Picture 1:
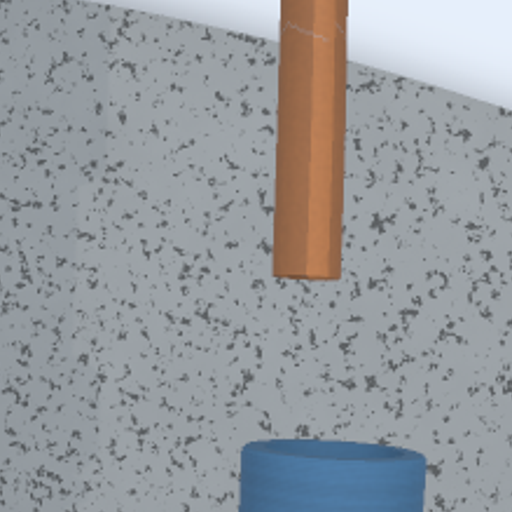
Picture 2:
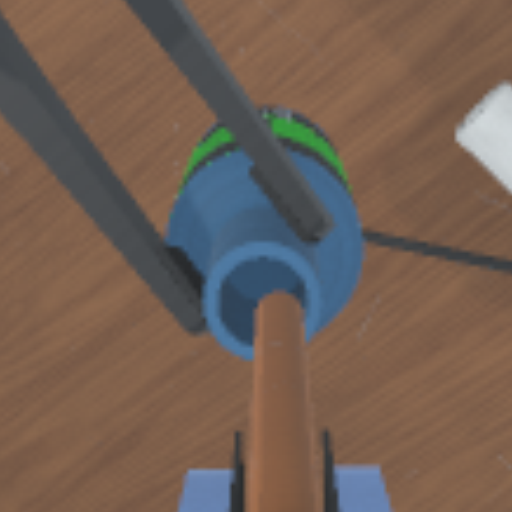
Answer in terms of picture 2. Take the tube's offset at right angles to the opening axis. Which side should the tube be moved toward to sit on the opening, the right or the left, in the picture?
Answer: left
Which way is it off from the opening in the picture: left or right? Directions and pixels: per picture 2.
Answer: Right
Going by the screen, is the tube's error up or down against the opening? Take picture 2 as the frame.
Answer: The error is up on the screen.
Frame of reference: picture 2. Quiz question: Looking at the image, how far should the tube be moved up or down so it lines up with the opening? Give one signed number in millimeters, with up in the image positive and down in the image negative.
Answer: -2.9 mm
